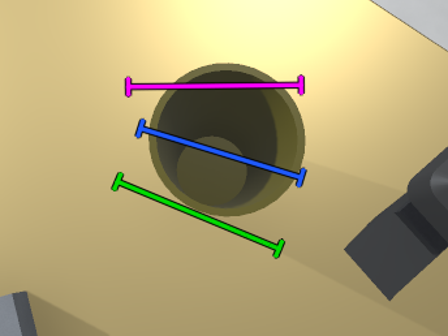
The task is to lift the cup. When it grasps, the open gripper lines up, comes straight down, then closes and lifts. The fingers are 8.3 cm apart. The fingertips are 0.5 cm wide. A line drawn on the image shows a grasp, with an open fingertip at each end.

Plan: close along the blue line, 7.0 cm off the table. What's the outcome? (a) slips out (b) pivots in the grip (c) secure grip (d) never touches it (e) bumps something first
c
